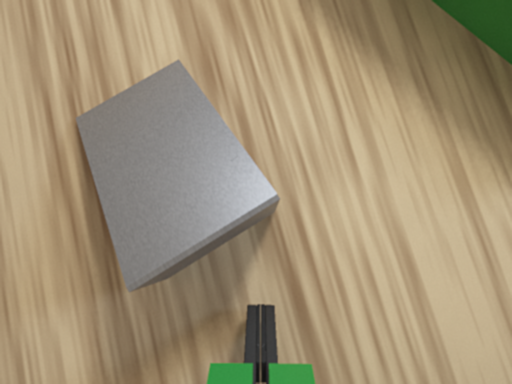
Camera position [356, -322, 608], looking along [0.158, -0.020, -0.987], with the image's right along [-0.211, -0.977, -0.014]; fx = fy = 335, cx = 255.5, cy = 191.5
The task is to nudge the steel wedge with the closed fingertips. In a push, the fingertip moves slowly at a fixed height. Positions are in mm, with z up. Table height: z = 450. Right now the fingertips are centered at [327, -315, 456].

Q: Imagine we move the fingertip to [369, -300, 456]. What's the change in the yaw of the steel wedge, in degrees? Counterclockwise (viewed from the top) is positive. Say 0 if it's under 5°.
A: 0
